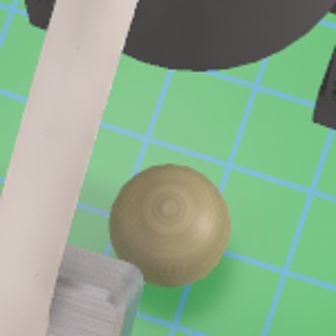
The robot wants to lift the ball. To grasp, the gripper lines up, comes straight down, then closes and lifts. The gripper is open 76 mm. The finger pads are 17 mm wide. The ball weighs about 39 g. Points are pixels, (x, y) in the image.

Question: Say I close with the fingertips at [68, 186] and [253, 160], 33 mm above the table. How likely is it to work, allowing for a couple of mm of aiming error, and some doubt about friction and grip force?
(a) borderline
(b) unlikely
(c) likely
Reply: a
